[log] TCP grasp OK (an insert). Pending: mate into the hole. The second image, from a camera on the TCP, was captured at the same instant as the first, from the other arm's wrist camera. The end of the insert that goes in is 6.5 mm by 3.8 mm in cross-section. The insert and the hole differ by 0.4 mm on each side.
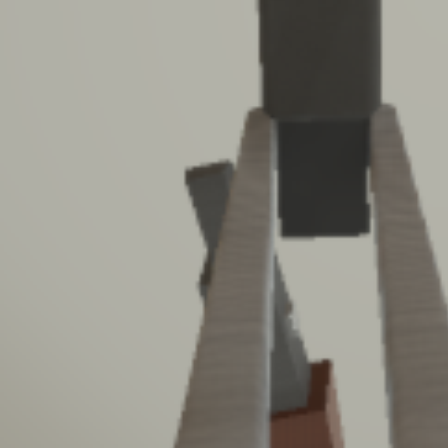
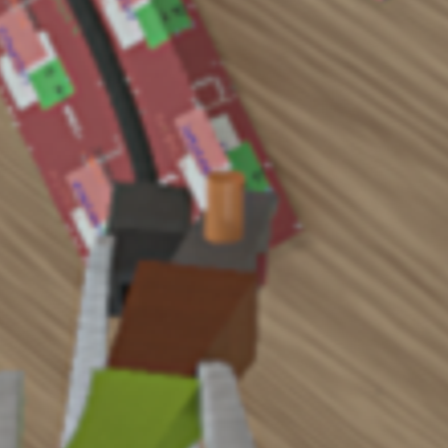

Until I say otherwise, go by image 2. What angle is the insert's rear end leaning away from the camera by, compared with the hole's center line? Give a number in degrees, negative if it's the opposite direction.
-1

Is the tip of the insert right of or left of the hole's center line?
right

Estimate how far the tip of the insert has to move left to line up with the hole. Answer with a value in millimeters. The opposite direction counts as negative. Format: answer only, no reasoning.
+16

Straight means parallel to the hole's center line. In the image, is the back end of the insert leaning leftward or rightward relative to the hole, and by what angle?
Leftward, 13°

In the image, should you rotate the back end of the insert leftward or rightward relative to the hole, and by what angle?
Rightward, 13°

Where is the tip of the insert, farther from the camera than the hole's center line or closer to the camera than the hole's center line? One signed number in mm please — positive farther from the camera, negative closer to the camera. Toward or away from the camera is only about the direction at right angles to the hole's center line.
-16

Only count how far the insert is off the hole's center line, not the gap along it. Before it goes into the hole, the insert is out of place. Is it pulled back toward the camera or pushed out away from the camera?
Pulled back
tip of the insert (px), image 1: (206, 170)
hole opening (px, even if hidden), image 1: (324, 222)
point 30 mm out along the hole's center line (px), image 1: (328, 432)
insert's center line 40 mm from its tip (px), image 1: (284, 417)
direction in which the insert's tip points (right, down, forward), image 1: [-0.21, -0.92, -0.34]
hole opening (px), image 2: (143, 297)
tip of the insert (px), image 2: (257, 202)
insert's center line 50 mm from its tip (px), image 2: (169, 362)
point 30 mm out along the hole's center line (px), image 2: (133, 402)
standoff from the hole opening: 1 mm
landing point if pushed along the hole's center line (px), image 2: (257, 199)
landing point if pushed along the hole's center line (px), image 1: (205, 164)

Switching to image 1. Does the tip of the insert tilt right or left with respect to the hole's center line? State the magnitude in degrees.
left, 13°

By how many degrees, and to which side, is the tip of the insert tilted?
13° to the left
